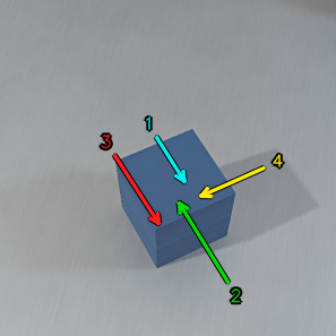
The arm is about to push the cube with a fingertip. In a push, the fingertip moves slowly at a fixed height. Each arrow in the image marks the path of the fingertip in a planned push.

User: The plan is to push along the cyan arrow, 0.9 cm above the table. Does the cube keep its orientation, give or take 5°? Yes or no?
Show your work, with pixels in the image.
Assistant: The push goes from [156, 137] to [184, 181].
In the image, it goes mostly down.
The center of mass is at [174, 200]. Projected to the push's height, it's at [174, 211].
The push's line passes right of the center of mass.
Pushing down, right of the center of mass, turns it clockwise.
Answer: No
